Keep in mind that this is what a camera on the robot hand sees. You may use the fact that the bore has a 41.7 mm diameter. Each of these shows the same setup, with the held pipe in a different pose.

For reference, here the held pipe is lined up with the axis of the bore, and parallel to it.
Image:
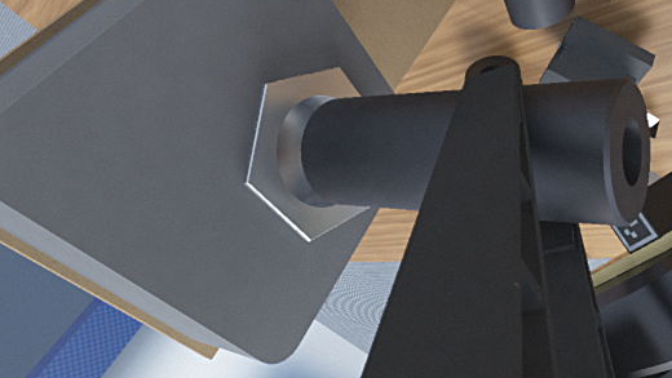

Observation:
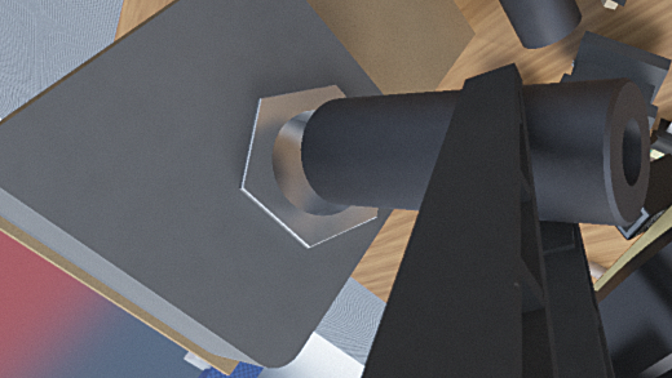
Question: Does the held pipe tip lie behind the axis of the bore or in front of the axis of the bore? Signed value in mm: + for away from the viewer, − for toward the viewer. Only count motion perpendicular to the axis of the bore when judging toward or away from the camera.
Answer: -3.5
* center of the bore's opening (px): x=323, y=162
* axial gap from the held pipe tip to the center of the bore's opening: 20.3 mm

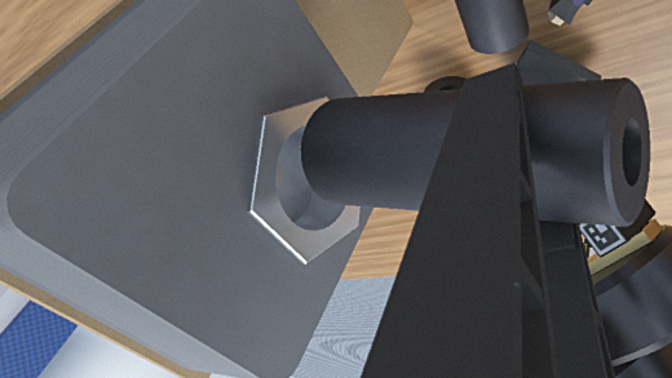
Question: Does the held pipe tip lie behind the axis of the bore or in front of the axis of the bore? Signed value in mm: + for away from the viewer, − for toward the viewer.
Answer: -8.0
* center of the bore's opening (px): x=317, y=177
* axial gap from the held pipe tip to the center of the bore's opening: 20.5 mm

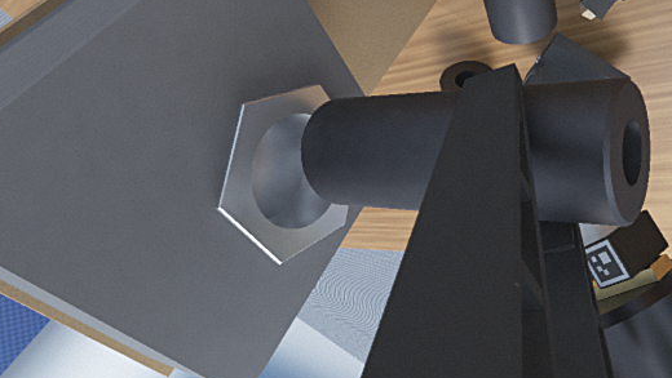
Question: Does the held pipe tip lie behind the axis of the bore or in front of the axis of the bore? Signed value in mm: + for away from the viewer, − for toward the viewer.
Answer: 6.6
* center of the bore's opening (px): x=300, y=171
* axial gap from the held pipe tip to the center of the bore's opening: 13.4 mm

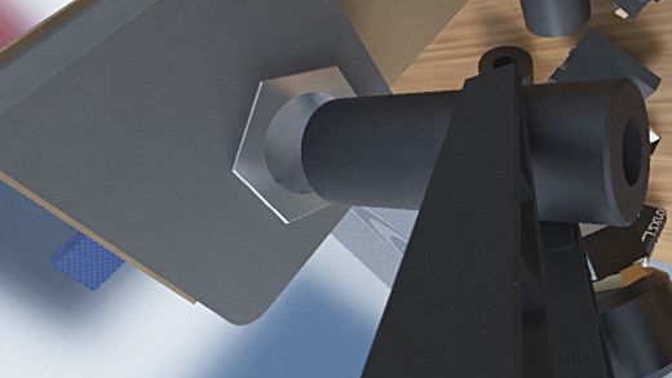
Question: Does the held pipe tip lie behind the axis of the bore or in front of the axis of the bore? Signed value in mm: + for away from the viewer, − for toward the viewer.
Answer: -7.3
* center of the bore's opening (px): x=312, y=143
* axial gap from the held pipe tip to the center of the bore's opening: 28.4 mm

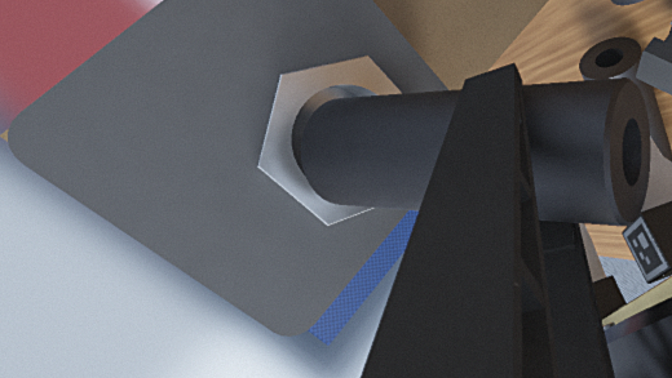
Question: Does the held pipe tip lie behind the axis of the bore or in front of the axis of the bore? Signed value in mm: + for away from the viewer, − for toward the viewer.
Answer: -3.8
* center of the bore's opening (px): x=348, y=139
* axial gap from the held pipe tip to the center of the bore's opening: 8.7 mm

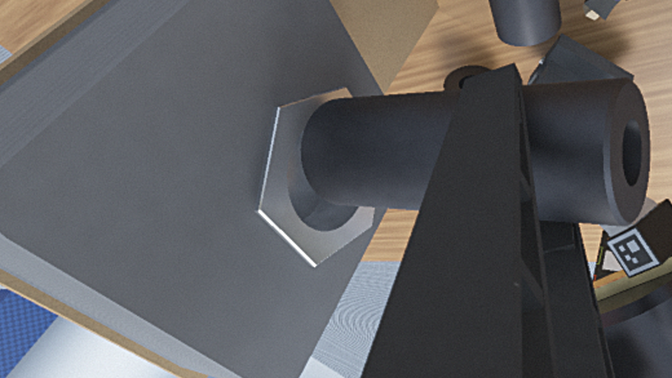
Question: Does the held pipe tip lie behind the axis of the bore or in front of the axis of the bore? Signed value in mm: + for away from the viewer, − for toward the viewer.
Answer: 0.9
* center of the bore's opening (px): x=331, y=173
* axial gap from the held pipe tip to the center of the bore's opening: 4.9 mm
